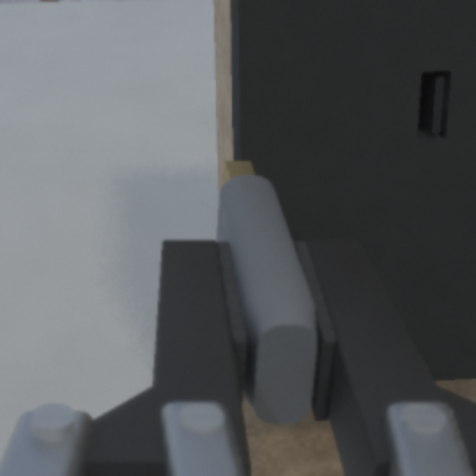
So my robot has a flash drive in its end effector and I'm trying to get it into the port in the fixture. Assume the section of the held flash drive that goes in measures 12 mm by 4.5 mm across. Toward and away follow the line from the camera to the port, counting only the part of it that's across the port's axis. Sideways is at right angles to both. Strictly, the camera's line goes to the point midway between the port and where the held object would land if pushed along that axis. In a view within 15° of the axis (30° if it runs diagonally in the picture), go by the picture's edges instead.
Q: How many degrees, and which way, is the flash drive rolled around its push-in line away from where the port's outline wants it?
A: 3.6° clockwise.
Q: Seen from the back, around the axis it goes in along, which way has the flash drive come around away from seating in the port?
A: Clockwise
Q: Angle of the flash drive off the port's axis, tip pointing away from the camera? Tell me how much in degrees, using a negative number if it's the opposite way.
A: -0.9
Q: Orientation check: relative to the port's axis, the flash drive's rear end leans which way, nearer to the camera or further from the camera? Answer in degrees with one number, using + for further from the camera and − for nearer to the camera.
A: +0.9
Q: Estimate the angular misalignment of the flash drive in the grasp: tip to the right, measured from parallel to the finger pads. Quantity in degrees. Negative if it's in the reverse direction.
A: -1.6
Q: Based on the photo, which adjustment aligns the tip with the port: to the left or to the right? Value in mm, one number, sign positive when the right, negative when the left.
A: +34.8
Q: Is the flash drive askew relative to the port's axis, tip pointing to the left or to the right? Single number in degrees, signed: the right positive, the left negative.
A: -1.3
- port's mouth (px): (433, 107)
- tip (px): (235, 194)
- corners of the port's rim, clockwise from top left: (421, 71), (451, 70), (445, 141), (416, 143)
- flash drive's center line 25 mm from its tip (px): (255, 266)
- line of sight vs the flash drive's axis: 25.4°
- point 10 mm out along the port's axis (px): (449, 129)
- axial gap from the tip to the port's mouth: 6.2 mm
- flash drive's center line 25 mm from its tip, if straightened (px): (250, 265)
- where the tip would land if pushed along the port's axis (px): (232, 179)
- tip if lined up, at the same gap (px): (443, 120)
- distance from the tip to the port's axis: 34.9 mm
